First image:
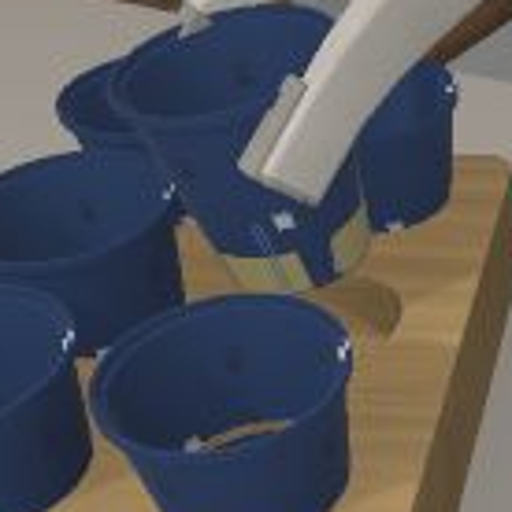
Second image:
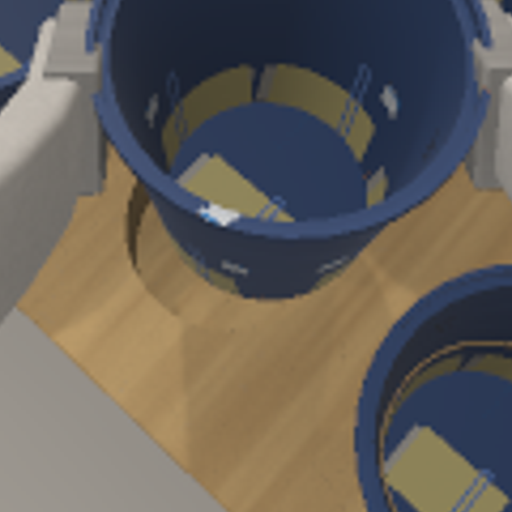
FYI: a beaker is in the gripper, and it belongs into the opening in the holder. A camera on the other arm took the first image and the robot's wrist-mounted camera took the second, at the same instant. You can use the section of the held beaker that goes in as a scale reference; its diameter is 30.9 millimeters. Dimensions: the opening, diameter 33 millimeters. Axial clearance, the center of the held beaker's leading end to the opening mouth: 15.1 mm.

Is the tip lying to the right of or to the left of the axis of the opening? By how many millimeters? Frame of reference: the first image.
left, 2 mm

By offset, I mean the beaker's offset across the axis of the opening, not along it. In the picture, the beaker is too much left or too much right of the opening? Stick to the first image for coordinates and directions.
Too much left

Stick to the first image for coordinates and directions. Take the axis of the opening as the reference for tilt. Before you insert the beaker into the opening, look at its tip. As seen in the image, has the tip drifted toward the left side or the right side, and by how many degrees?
The right side, 7 degrees

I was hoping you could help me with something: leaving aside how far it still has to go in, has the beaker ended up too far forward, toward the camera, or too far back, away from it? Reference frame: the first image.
back
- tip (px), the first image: [301, 252]
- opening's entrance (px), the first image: [327, 317]
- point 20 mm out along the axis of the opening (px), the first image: [310, 243]
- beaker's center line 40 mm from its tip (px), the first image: [237, 91]
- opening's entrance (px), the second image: [230, 224]
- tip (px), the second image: [266, 195]
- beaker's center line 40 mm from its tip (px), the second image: [284, 71]
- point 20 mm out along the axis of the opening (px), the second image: [228, 191]
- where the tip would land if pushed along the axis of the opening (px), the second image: [265, 220]
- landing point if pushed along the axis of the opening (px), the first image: [314, 306]

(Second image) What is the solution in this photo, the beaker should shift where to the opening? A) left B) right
A

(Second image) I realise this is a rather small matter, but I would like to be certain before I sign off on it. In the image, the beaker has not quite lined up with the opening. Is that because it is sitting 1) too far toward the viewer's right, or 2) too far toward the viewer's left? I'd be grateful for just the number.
1
